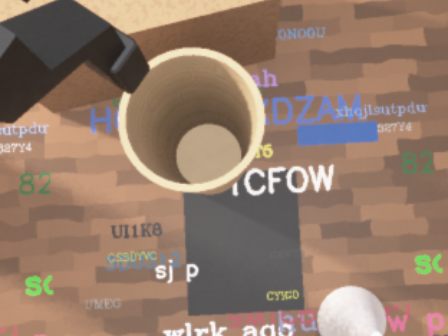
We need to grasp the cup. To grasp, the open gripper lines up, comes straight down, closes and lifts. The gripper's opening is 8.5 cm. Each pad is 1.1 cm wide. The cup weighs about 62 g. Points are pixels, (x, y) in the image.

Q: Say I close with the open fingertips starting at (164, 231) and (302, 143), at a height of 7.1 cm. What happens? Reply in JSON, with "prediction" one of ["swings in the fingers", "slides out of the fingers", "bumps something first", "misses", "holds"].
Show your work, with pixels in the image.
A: Way in: clear.
The fingers overlap it by 3.0 cm from their tips.
They meet a corner or a slope.
That's too steep for friction to hold.
Answer: {"prediction": "slides out of the fingers"}
